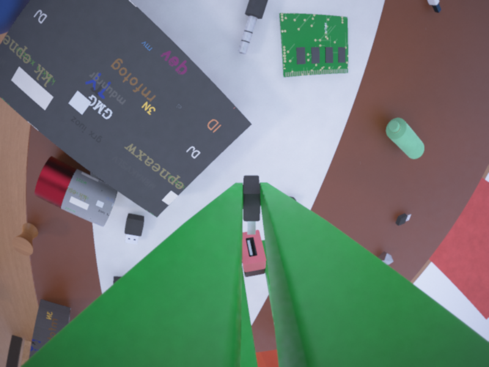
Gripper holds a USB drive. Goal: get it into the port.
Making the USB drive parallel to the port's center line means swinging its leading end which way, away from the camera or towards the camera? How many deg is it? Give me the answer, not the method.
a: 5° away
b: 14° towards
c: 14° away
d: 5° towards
c
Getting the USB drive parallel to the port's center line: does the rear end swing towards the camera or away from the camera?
Towards
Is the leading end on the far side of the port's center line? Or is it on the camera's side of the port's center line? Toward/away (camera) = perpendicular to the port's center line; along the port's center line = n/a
Far side
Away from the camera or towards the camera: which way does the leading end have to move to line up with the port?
Towards
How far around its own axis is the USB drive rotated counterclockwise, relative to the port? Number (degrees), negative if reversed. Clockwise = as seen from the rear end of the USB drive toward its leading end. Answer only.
-10
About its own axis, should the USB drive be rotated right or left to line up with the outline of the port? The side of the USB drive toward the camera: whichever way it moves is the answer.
Right
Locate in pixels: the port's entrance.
[251, 246]
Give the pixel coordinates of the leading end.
[251, 227]
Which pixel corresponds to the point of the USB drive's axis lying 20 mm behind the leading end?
[251, 199]
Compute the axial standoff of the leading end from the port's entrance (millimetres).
9.7
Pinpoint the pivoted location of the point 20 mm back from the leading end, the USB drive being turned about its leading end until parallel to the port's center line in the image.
[250, 207]
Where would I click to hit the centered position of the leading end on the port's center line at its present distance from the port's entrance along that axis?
[251, 239]
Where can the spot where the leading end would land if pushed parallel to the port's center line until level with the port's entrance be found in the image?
[251, 234]
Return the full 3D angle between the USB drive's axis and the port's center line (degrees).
15
